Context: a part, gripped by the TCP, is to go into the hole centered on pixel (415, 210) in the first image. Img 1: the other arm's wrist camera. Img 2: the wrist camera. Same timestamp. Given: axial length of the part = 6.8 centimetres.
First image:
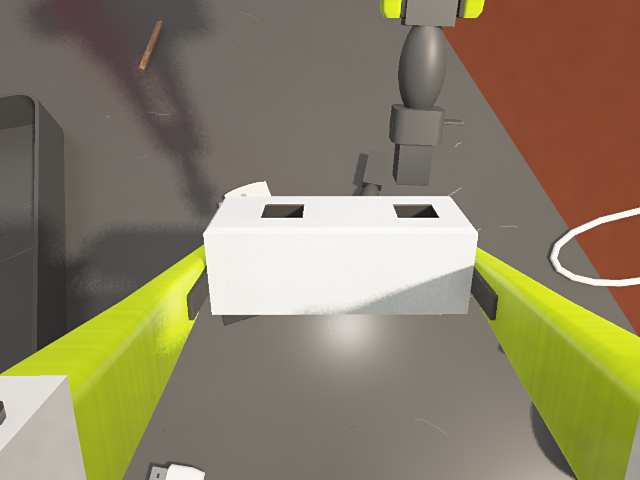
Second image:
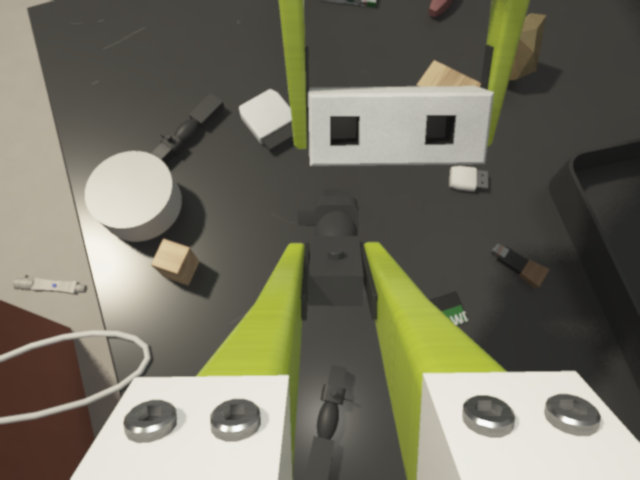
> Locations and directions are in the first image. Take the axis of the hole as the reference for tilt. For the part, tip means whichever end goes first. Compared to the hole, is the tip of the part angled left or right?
Left.
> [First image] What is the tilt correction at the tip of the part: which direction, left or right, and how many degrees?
Right, 2°
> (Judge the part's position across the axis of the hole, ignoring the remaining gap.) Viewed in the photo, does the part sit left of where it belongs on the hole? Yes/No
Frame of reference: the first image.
Yes
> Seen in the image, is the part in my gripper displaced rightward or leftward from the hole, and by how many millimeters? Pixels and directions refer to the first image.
Leftward, 2.1 mm
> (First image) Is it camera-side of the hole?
No.
